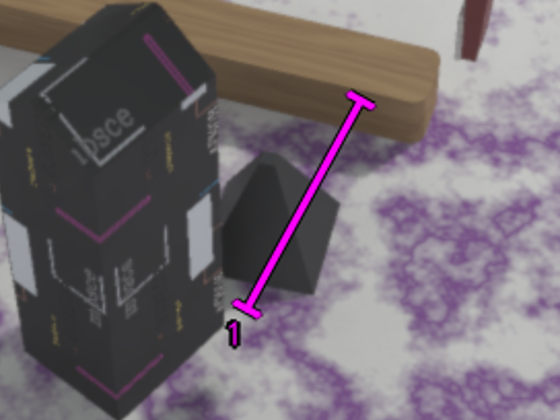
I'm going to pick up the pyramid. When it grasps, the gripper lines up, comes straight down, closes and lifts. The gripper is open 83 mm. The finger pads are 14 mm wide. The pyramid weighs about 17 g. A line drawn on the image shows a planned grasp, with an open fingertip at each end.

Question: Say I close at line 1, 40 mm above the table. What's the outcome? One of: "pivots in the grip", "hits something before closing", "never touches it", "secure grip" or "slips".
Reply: never touches it
